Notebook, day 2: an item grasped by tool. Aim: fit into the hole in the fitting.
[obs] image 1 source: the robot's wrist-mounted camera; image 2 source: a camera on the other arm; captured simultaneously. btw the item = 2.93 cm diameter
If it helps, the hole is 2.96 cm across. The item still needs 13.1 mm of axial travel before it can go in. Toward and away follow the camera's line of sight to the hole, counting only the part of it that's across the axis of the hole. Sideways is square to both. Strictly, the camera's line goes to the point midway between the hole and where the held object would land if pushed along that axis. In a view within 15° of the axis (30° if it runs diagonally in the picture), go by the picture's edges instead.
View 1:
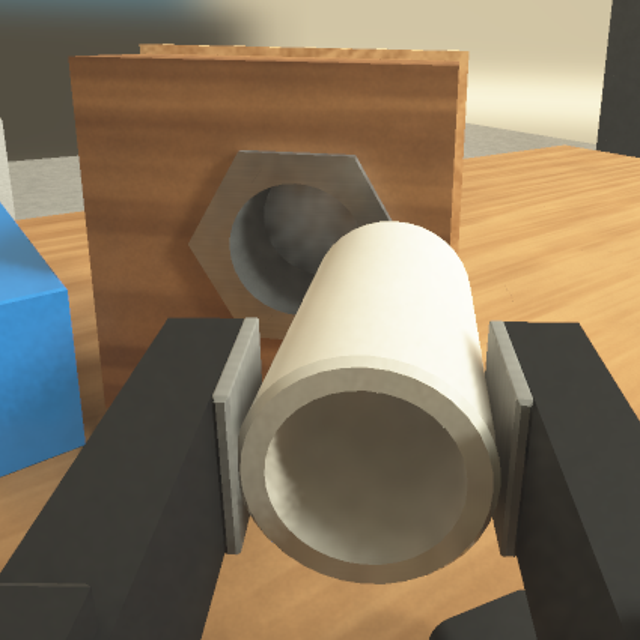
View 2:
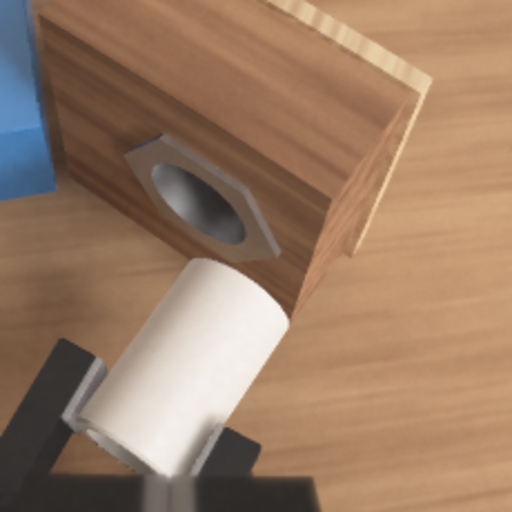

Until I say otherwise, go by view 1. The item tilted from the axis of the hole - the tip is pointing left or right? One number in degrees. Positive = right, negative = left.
-2
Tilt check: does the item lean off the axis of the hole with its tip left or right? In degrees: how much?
2° left
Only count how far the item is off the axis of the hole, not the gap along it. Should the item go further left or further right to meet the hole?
left
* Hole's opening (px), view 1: x=296, y=251
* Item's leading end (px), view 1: x=391, y=295
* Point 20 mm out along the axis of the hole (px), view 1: x=267, y=288
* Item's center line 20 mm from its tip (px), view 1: x=384, y=349
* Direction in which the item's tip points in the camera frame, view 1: [0.08, -0.24, 0.97]
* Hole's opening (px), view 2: x=198, y=205
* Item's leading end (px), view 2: x=237, y=296
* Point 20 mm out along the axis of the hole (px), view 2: x=150, y=263
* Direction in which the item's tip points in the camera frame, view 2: [0.56, -0.77, 0.32]
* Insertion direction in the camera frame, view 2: [0.60, -0.74, 0.31]
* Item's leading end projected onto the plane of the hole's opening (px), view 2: x=268, y=256
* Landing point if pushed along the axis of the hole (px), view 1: x=398, y=270
